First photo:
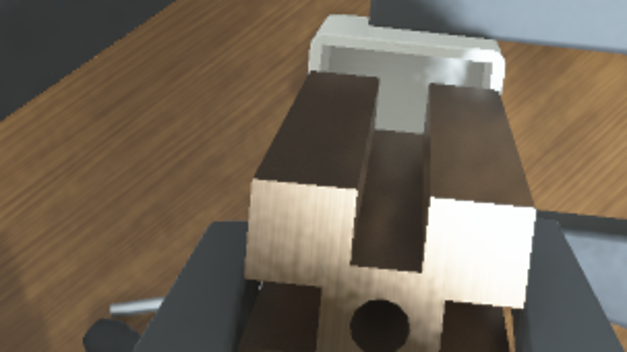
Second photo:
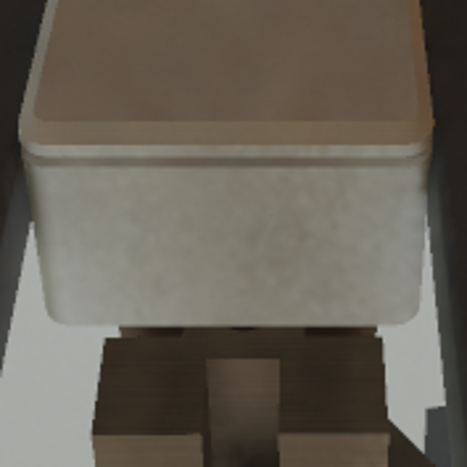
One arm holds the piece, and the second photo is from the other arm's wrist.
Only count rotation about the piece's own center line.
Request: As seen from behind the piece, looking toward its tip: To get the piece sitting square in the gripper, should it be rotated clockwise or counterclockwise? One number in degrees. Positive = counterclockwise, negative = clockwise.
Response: 7
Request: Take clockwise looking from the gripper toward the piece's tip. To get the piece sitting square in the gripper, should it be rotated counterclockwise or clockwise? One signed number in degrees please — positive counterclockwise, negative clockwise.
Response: 7
